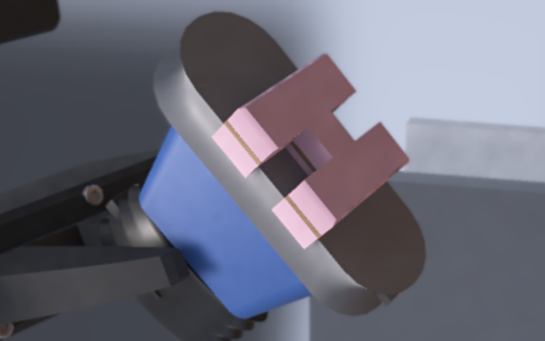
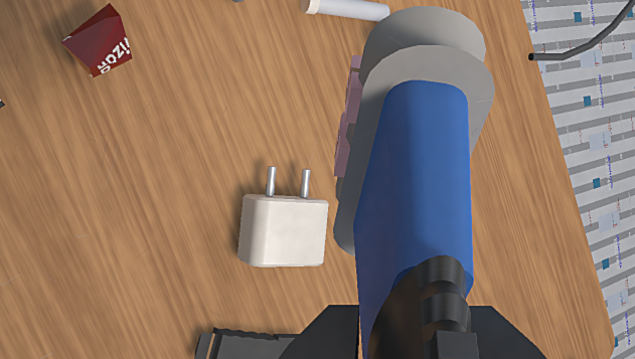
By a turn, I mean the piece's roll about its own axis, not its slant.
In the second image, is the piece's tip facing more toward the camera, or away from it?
away
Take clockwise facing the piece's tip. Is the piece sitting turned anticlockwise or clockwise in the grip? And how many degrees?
anticlockwise, 11°
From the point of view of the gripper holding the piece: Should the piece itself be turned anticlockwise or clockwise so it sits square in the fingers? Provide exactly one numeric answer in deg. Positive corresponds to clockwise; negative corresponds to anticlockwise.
-11
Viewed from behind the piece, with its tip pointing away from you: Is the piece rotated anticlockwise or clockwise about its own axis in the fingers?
clockwise
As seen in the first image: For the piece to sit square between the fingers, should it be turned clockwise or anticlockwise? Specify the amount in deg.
clockwise, 11°
